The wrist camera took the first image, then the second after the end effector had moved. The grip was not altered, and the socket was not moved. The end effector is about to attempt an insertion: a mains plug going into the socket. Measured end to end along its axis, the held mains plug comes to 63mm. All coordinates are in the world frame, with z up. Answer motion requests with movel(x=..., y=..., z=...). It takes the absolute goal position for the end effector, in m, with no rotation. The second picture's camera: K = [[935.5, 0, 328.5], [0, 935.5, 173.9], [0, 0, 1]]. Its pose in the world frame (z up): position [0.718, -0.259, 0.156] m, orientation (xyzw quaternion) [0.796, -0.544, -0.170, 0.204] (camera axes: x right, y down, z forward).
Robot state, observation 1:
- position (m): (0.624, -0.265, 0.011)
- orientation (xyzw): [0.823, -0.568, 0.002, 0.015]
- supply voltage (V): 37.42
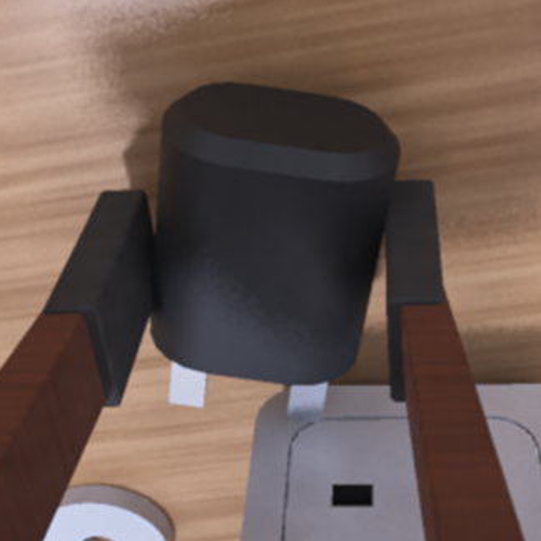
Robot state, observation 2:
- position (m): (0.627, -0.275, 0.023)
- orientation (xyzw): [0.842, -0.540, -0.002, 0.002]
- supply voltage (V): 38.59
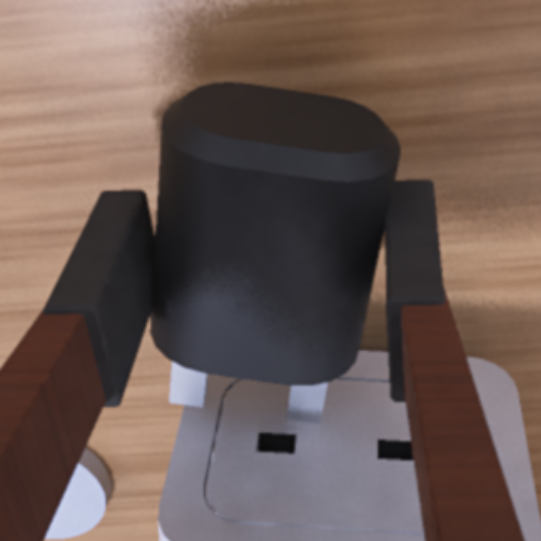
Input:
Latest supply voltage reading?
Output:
38.59 V
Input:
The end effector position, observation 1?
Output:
(0.624, -0.265, 0.011)
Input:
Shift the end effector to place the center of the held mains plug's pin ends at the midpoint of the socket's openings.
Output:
movel(x=0.631, y=-0.292, z=0.030)
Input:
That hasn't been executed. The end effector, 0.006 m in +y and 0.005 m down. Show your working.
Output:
Now at (0.627, -0.275, 0.023)
Move by (0.000, 0.006, -0.005)
x: 0.627 + 0.000 = 0.627
y: -0.275 + 0.006 = -0.269
z: 0.023 - 0.005 = 0.018
Answer: movel(x=0.627, y=-0.269, z=0.018)
